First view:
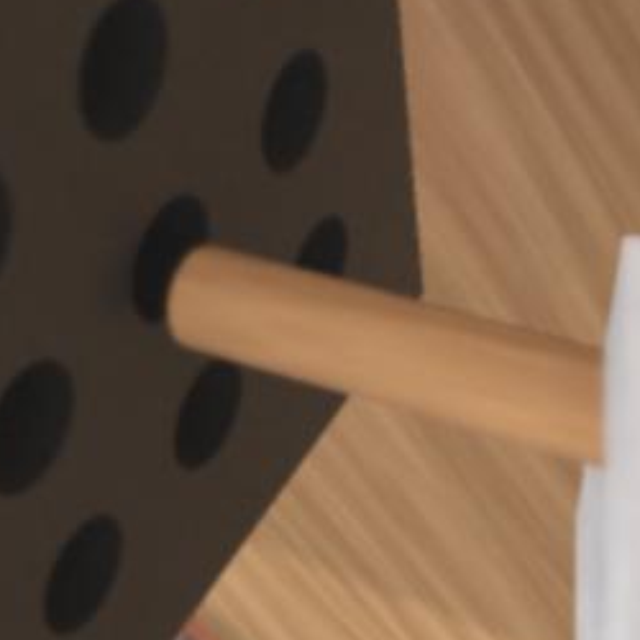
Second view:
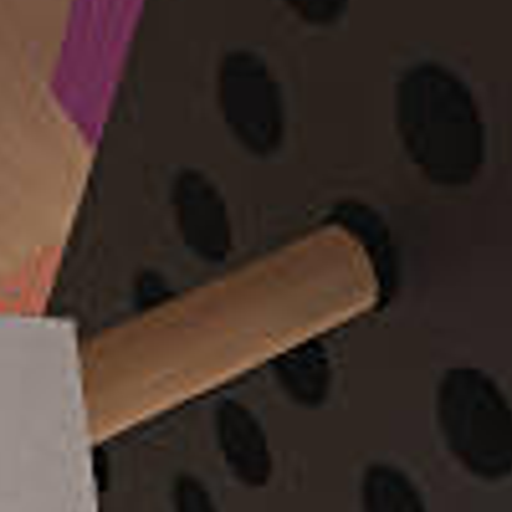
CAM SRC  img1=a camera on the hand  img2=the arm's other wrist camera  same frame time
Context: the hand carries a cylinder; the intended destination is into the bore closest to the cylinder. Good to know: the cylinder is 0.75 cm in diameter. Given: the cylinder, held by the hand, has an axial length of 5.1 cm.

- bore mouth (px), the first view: (171, 259)
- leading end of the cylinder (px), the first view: (200, 296)
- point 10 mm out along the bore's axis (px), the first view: (287, 301)
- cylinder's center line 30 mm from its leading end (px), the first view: (569, 399)
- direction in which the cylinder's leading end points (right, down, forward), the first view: [-0.86, -0.27, 0.43]
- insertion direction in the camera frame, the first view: [-0.88, -0.35, 0.33]
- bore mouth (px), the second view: (361, 254)
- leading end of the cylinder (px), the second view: (348, 267)
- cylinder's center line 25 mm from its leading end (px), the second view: (99, 387)
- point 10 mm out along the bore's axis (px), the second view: (273, 290)
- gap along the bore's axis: 3.1 mm
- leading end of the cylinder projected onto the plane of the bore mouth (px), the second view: (375, 256)
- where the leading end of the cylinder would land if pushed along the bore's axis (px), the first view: (165, 283)

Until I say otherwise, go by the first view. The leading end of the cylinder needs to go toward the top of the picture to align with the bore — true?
yes

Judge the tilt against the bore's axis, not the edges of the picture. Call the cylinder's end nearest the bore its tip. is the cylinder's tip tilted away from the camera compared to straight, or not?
yes

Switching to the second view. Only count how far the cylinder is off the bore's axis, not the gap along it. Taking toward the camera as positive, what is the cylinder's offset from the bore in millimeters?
1.7 mm

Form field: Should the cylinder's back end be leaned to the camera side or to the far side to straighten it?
The back end should be leaned 7° to the camera side.

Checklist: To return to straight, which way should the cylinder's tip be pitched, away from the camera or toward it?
The tip should be pitched 7° away from the camera.
